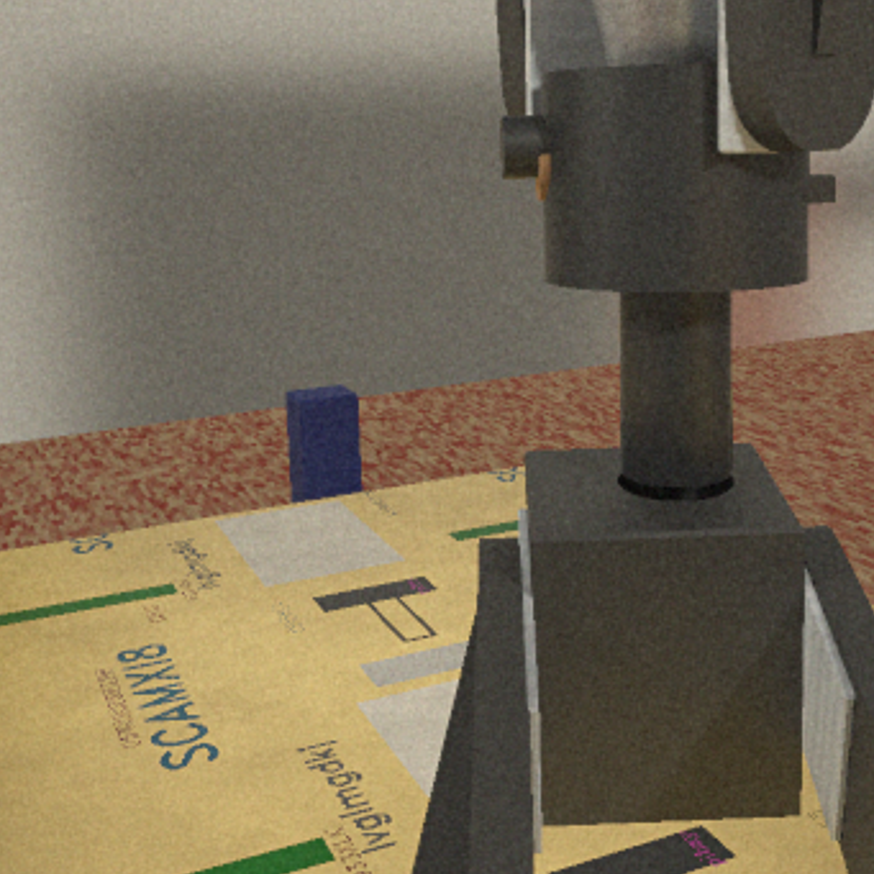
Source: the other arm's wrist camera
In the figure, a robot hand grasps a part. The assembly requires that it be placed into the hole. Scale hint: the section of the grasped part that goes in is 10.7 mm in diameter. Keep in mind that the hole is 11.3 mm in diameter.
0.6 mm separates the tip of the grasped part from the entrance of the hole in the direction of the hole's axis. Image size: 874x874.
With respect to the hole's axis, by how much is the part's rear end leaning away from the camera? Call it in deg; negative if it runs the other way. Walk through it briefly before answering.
Leading end at (676, 473)
30 mm back along its center line: (674, 162)
If it were straight, that would be at (674, 164)
The difference has a component of 3.9 px farther from the camera
At about 1.24 px/mm, that's 3.9 / 1.24 = 3.1 mm
Its rear end leans asin(3.1 / 30) = 6° that way, so its leading end points closer to the camera
Answer: 6
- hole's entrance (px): (675, 480)
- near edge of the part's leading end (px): (676, 487)
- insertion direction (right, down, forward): [0.03, 0.98, 0.21]
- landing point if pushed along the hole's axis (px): (676, 480)
